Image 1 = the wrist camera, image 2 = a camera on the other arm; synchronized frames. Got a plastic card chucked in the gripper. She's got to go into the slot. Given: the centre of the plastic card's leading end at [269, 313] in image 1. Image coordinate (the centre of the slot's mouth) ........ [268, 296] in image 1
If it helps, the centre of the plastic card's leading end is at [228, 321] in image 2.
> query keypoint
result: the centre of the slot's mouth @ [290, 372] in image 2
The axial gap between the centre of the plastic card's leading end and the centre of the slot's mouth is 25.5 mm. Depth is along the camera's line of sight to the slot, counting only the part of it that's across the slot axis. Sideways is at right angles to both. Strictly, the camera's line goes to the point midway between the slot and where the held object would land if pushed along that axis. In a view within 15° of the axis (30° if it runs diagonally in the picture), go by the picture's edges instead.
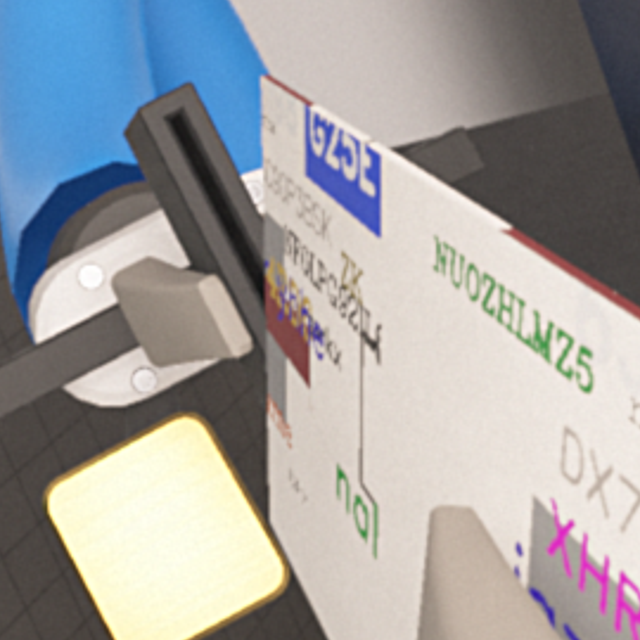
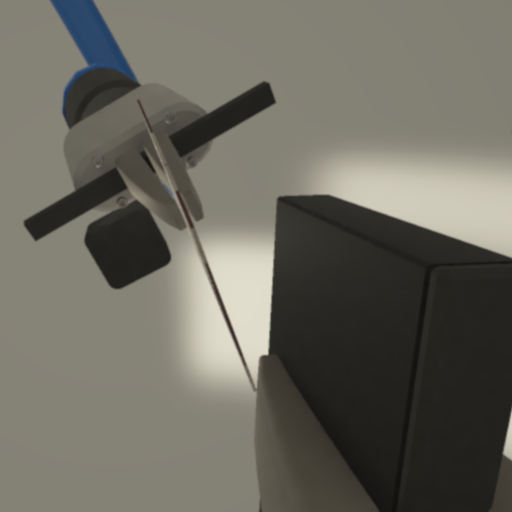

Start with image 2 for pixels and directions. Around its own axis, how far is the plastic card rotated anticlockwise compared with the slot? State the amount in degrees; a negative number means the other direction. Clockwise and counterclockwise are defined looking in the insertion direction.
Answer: -22
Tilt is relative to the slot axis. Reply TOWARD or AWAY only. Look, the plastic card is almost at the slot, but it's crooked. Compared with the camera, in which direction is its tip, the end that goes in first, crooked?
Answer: AWAY
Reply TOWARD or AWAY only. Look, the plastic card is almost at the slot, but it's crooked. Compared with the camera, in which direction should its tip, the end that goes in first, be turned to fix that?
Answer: TOWARD
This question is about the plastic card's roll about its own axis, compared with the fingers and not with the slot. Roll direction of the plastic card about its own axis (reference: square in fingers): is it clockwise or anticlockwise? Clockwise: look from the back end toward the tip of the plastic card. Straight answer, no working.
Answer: Anticlockwise
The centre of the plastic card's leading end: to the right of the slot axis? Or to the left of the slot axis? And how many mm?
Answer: Left, 4 mm
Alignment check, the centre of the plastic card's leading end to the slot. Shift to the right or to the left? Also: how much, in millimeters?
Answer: Right, 4 mm
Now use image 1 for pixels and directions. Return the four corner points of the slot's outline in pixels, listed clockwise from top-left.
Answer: [170, 122], [182, 115], [366, 471], [353, 478]
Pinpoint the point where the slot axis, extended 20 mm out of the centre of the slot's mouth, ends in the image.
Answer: [299, 307]
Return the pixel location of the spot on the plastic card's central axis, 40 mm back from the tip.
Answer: [409, 504]
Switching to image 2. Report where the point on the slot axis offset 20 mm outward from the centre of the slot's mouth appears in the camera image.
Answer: [254, 323]
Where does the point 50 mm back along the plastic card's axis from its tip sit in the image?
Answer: [182, 211]
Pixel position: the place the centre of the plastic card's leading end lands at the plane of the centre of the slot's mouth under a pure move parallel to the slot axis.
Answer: [266, 382]
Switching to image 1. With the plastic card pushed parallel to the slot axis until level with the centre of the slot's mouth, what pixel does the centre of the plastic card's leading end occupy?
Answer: [234, 298]
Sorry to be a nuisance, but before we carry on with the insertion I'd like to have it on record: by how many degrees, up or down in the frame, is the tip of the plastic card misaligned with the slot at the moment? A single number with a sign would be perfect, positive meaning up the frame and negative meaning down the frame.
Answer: +18°
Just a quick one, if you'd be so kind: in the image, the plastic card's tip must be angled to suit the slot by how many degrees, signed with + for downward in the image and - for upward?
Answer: +18°
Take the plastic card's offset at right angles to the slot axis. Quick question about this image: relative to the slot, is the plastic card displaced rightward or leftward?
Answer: It's displaced leftward.
